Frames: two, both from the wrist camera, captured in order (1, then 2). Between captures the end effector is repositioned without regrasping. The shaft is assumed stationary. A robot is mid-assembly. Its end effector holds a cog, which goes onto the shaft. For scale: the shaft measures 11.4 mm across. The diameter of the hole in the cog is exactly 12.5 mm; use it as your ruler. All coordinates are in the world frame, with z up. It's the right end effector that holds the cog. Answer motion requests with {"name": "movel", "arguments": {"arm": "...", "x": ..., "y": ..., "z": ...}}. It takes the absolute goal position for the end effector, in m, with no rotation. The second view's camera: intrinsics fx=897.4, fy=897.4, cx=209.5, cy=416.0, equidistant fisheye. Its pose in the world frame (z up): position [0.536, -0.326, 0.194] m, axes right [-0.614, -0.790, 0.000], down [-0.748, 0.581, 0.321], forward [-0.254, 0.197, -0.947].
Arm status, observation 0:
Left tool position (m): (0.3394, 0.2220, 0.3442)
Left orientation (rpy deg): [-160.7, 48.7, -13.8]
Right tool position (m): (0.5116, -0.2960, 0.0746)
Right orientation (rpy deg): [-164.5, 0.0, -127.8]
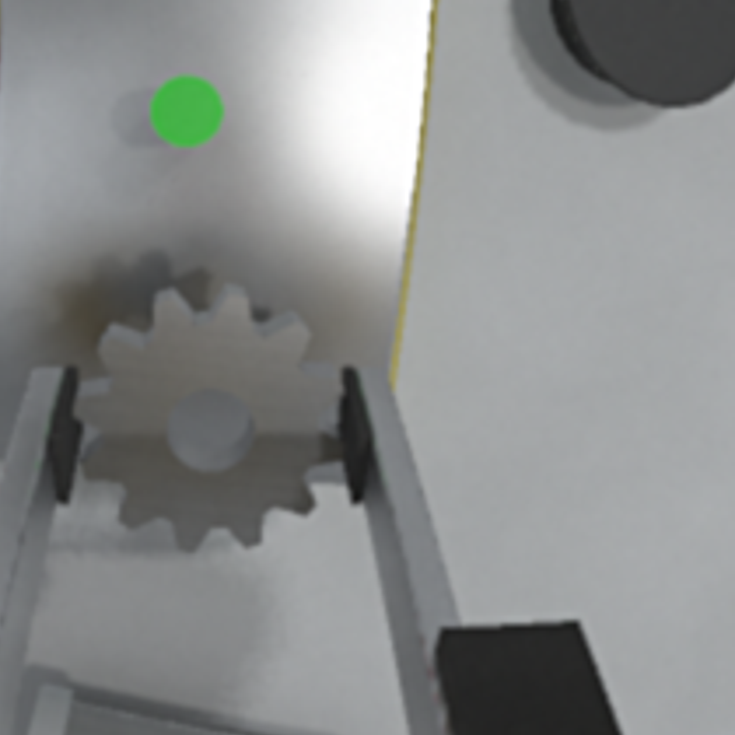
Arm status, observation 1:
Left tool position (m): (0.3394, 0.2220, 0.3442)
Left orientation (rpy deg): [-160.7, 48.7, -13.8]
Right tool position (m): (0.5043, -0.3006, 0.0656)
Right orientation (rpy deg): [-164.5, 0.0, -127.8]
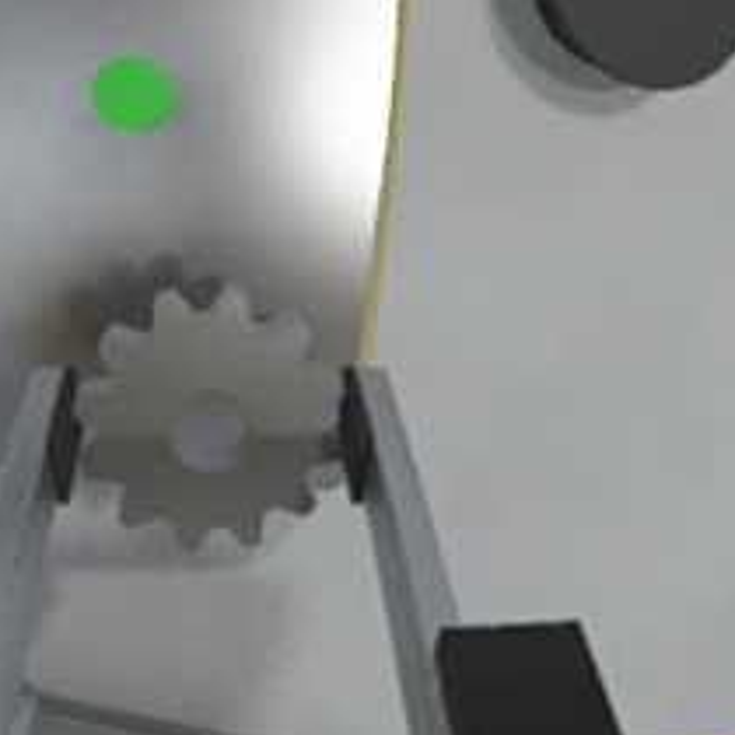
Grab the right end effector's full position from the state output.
(0.5043, -0.3006, 0.0656)

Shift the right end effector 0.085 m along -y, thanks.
{"name": "movel", "arguments": {"arm": "right", "x": 0.5043, "y": -0.3856, "z": 0.0656}}

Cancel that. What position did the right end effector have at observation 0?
(0.5116, -0.2960, 0.0746)
